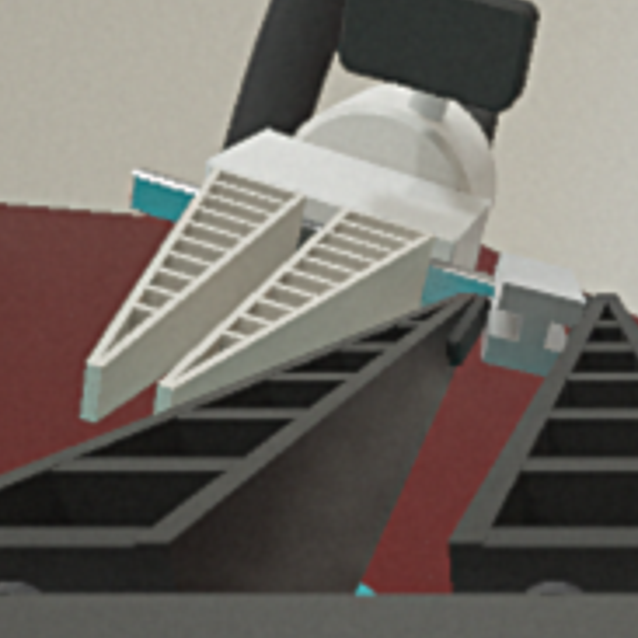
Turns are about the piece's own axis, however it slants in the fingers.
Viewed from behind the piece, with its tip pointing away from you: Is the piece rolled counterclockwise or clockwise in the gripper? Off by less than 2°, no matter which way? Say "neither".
Clockwise
